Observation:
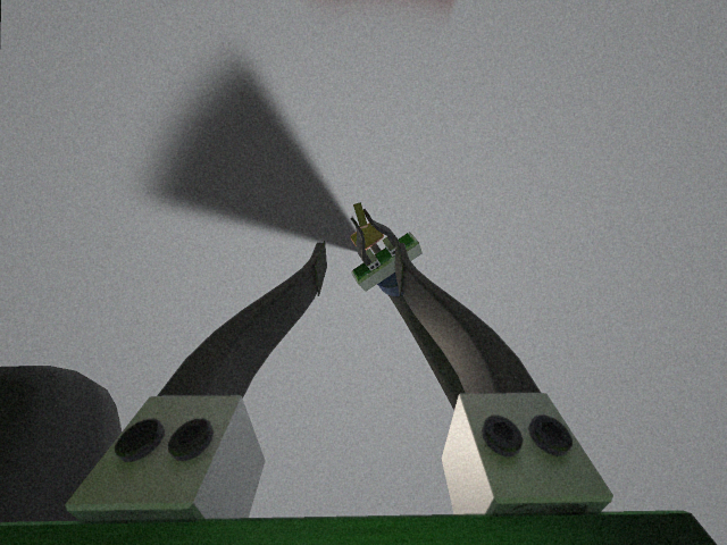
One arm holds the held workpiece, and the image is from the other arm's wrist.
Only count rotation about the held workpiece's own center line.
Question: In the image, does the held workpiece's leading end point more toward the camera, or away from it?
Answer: Toward
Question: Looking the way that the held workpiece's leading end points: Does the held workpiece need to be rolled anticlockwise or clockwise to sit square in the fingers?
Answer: Clockwise
